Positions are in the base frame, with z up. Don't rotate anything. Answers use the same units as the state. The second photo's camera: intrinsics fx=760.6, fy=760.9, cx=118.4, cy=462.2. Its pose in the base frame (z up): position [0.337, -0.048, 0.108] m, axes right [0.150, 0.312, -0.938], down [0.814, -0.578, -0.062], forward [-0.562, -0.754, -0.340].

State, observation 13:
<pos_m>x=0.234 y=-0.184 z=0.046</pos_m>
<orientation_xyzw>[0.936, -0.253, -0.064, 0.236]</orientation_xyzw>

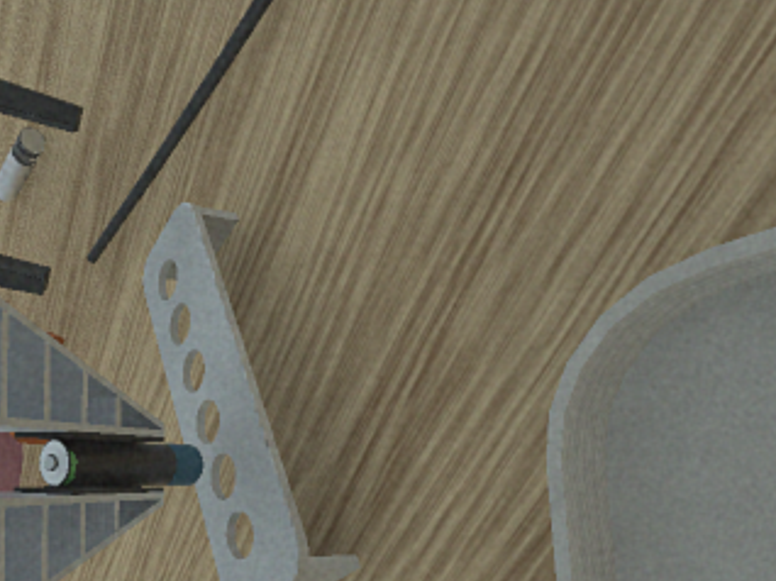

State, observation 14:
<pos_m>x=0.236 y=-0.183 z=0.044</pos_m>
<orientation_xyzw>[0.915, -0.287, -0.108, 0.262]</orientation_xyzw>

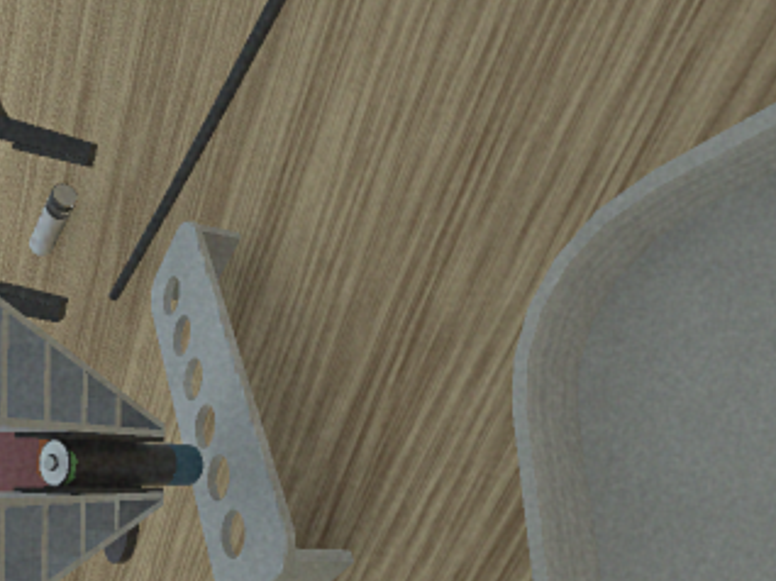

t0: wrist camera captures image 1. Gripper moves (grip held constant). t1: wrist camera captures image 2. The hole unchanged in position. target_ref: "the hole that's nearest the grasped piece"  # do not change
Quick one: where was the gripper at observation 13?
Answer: x=0.234 y=-0.184 z=0.046
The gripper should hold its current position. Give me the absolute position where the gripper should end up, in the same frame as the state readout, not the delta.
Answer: x=0.236 y=-0.183 z=0.044
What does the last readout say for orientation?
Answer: [0.915, -0.287, -0.108, 0.262]
